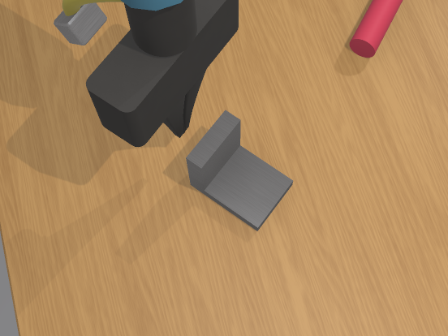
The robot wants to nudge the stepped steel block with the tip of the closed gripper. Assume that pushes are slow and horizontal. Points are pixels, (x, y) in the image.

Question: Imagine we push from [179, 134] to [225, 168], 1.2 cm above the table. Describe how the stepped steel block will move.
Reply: It slides along with almost no turn.

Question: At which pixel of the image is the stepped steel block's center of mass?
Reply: [227, 166]

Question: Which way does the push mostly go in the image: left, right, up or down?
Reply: right
